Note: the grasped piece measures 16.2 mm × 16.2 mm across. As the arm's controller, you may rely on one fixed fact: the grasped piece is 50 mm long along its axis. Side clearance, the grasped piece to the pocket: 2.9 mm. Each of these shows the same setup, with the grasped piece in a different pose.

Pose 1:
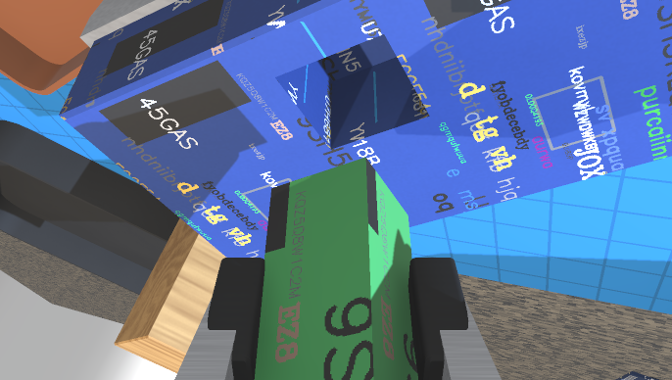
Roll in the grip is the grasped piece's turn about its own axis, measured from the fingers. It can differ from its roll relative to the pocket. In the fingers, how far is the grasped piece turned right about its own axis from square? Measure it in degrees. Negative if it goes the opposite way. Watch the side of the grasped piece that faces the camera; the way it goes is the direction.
-27
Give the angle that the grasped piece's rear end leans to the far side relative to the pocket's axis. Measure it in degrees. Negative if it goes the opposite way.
0
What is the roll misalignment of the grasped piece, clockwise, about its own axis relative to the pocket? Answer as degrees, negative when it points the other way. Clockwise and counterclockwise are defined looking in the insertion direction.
0
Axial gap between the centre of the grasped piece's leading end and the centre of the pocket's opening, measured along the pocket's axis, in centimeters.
2.5 cm

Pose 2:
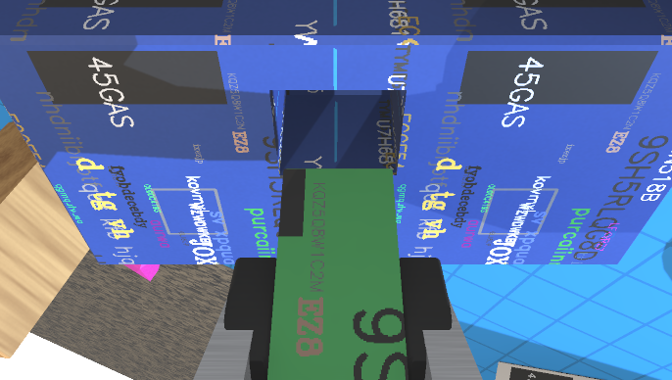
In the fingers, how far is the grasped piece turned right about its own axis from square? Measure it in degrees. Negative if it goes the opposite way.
0
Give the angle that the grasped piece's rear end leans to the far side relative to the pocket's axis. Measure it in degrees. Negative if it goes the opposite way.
0
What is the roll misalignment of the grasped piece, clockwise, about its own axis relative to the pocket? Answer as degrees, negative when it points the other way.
0
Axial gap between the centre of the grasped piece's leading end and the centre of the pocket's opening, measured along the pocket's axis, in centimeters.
1.3 cm

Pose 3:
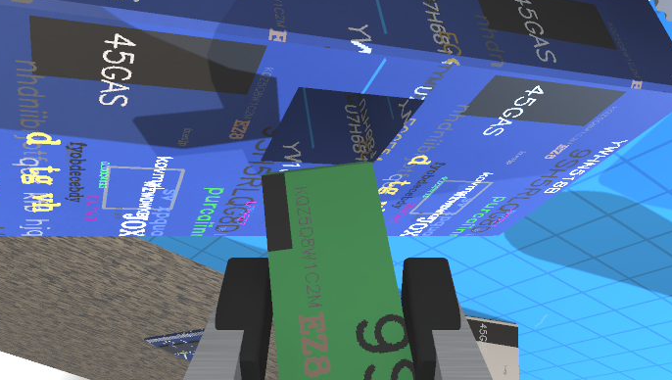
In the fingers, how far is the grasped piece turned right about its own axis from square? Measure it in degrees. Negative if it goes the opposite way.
1
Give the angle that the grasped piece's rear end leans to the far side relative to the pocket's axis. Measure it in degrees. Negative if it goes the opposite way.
-2
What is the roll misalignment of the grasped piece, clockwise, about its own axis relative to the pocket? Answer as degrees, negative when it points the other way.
-21
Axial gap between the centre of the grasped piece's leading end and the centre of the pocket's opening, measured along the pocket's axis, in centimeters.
1.2 cm

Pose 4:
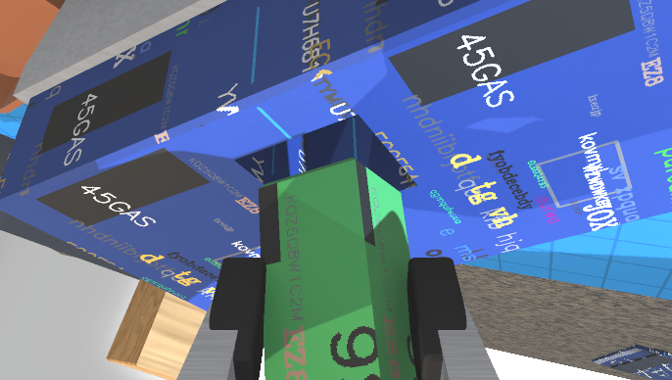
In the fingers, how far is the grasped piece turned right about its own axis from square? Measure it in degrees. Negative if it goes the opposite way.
-28
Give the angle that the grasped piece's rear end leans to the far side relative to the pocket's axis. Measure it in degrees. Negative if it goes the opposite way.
11
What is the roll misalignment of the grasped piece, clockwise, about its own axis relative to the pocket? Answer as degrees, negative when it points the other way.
0
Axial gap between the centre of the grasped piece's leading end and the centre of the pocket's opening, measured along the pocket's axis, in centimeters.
0.5 cm

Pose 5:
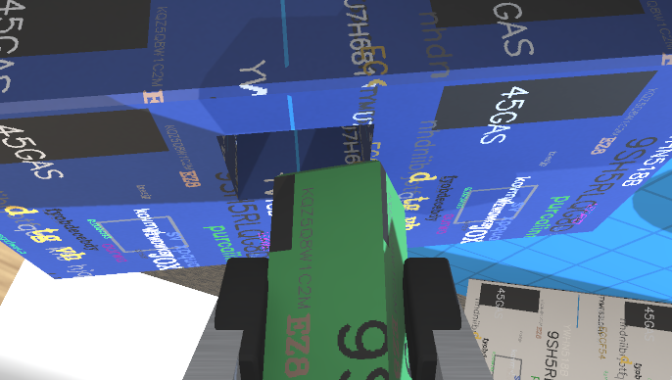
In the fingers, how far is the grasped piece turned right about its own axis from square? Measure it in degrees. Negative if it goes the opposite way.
-18
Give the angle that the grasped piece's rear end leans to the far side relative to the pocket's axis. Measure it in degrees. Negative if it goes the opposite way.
-2
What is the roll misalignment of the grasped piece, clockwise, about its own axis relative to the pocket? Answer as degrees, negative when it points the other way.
-18
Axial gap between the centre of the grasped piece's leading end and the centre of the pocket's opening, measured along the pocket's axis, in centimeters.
0.3 cm

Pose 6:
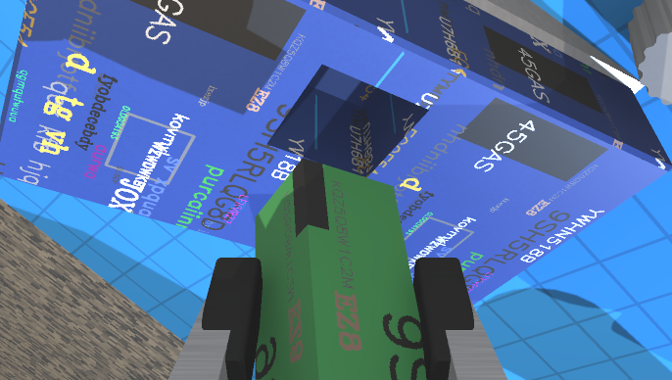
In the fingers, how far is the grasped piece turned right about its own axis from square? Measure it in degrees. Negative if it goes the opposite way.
31
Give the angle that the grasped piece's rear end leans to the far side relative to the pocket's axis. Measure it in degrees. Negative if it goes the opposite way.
1
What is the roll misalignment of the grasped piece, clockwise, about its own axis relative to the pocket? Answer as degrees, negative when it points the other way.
1
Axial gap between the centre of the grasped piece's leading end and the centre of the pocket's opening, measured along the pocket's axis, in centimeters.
1.9 cm
